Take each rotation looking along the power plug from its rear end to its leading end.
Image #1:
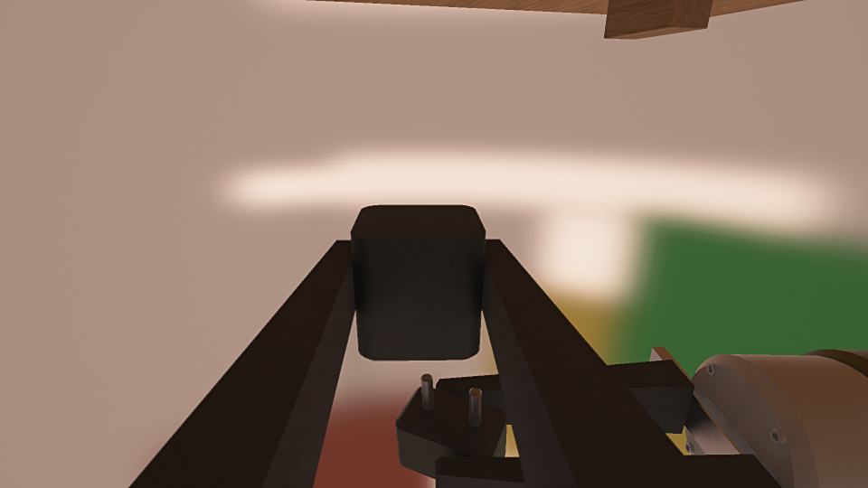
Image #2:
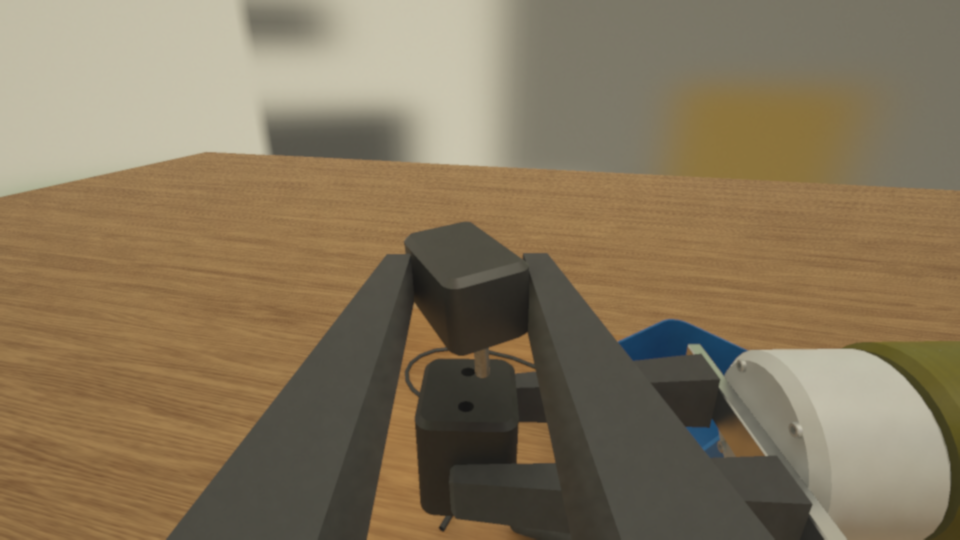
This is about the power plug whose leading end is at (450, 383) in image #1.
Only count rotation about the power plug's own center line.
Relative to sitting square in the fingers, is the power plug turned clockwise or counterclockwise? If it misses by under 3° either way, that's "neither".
Counterclockwise
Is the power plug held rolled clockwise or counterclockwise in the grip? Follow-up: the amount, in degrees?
Counterclockwise, 24°
